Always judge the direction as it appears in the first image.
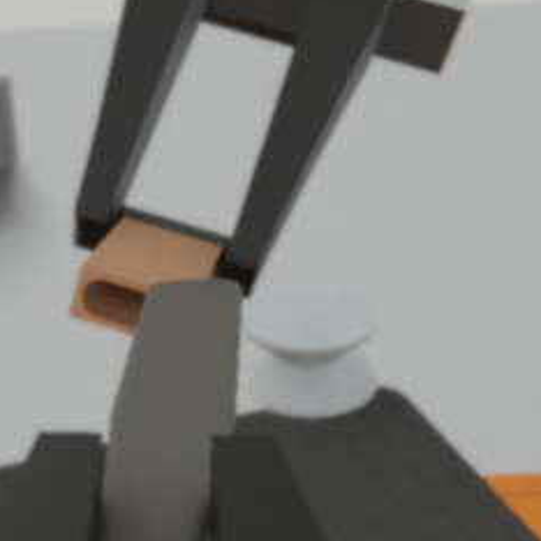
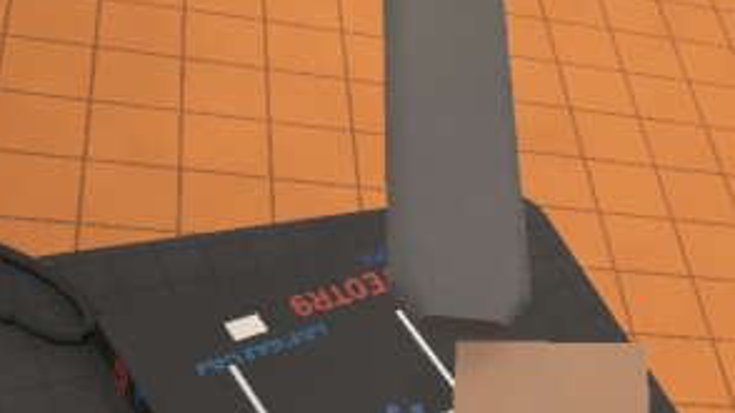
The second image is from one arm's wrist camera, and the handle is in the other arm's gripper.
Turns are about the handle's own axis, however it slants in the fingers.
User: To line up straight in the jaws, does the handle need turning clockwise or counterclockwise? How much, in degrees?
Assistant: Clockwise, 4 degrees
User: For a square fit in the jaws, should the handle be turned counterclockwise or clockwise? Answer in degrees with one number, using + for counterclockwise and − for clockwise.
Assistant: -4
